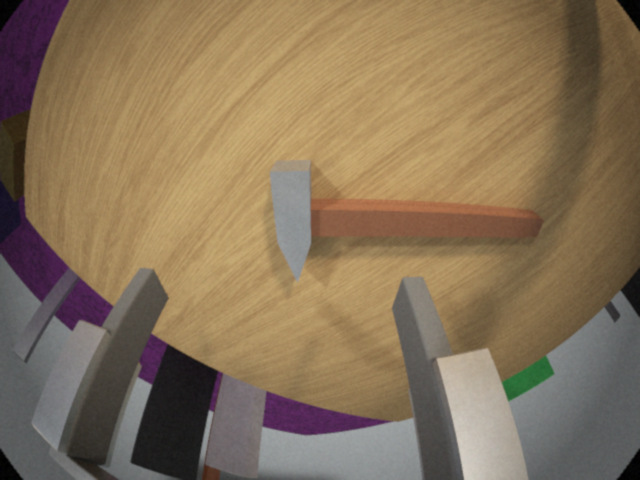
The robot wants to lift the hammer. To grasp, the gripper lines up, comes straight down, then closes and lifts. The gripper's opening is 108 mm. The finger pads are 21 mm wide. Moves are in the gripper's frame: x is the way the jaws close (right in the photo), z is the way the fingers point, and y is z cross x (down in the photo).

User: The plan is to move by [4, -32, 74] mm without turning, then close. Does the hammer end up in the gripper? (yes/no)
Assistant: yes

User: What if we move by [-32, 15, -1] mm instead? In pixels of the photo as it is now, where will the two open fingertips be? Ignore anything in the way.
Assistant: [132, 297] and [319, 315]

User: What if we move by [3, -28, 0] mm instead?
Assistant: [145, 233] and [418, 237]

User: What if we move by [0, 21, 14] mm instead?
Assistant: [187, 291] and [380, 298]

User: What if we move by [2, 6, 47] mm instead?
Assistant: [204, 237] and [378, 239]

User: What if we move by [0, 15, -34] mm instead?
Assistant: [149, 358] and [402, 379]

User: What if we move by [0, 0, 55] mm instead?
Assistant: [203, 222] and [373, 223]

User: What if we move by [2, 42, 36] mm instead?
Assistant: [212, 289] and [371, 294]

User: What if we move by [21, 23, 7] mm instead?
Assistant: [216, 305] and [418, 308]
